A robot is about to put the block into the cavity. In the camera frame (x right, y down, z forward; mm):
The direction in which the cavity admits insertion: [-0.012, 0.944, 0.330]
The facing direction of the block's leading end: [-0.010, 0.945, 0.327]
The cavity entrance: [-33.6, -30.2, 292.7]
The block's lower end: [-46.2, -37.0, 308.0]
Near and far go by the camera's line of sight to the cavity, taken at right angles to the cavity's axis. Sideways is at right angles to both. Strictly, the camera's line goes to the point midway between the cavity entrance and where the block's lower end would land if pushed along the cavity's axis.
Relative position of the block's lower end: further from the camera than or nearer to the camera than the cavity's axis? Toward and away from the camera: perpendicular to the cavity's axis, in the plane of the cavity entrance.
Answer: Further
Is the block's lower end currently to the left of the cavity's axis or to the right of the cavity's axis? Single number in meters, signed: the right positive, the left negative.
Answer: -0.0103
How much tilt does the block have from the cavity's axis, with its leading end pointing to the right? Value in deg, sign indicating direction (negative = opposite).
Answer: 0
